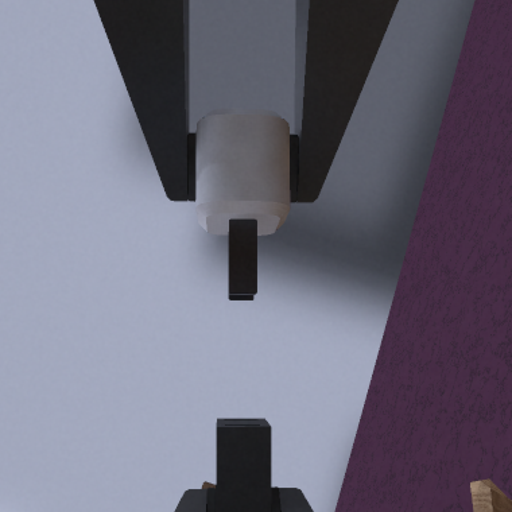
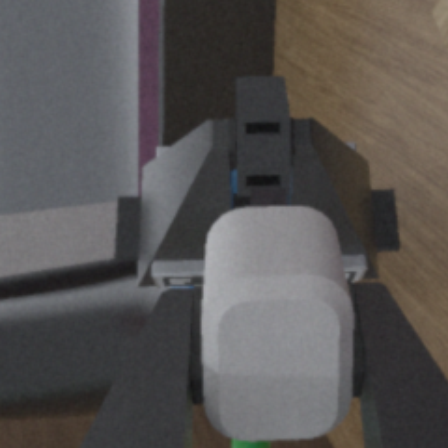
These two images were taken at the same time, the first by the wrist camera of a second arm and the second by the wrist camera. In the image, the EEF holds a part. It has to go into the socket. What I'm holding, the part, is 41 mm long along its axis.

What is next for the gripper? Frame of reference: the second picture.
It's lined up and straight, so push it straight in.
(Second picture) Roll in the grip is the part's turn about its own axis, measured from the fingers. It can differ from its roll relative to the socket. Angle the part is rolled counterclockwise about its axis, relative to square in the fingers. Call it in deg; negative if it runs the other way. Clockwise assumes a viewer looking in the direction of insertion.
0
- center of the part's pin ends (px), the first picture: [242, 297]
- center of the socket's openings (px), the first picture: [242, 422]
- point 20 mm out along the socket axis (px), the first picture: [242, 335]
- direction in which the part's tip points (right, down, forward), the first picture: [0.00, 0.99, -0.11]
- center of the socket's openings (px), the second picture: [263, 155]
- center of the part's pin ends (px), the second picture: [268, 221]
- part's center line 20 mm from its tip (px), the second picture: [272, 283]
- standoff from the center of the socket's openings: 28.8 mm
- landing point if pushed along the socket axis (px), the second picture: [263, 155]
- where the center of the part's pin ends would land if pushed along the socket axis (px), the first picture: [242, 422]
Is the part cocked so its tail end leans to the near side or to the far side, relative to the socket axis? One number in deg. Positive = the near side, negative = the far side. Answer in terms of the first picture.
0
